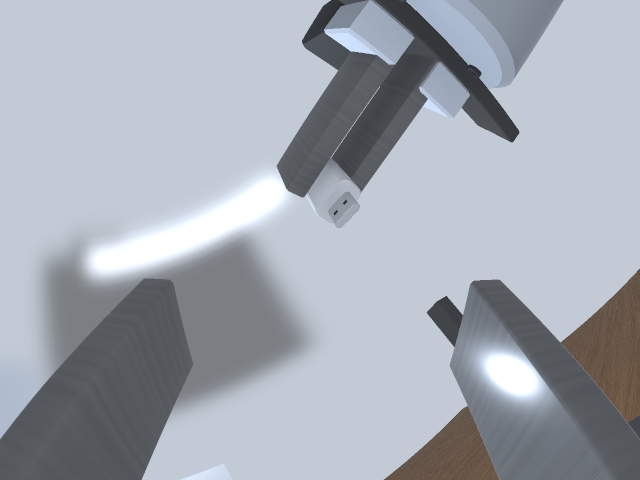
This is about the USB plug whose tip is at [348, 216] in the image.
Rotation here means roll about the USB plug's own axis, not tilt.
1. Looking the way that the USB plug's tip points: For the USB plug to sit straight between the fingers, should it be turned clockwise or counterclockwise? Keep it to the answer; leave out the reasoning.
Clockwise
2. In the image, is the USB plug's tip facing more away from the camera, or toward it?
Toward
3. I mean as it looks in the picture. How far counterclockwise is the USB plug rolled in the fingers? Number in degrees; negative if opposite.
-9
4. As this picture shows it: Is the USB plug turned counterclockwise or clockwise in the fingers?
Clockwise
